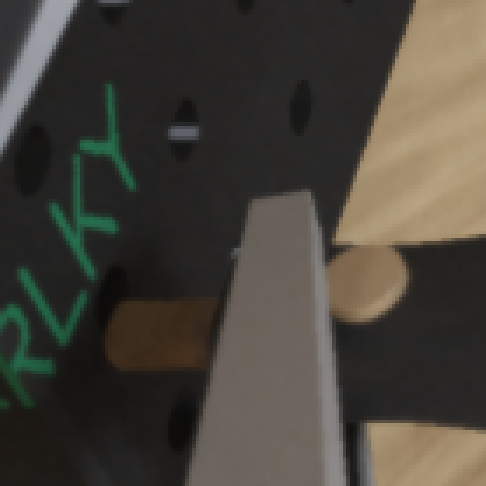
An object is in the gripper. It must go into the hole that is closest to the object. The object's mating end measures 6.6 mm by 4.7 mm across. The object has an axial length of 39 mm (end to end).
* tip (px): (121,334)
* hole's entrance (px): (112,298)
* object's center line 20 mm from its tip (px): (316,332)
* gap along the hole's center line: 0.3 mm
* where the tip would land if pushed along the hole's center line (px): (118,334)
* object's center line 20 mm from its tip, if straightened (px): (319,339)
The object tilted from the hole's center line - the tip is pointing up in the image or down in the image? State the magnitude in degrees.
2° down
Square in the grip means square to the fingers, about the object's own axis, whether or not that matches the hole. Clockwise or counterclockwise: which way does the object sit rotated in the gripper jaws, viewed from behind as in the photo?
Counterclockwise
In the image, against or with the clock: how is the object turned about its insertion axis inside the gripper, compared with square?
against the clock
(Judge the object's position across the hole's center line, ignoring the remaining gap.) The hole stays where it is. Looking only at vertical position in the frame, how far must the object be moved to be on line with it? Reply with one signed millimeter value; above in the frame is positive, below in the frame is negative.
+3.2 mm
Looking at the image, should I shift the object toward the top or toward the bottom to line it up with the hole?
Shift it toward the top of the image.
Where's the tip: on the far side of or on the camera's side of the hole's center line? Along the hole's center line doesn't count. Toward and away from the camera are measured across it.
far side
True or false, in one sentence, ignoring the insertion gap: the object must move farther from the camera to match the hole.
False, it must not move farther from the camera.
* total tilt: 3°
